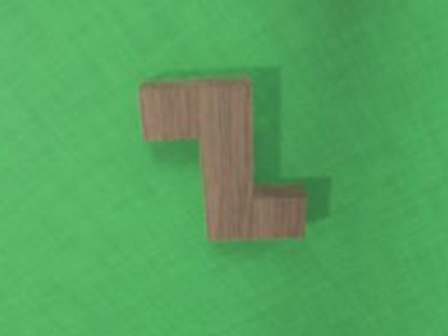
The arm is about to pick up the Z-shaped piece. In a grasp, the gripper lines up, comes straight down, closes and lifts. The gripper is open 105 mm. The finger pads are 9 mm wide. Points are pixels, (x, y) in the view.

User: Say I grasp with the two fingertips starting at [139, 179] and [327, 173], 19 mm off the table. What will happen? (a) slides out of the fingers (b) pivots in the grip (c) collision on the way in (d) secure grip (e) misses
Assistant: e
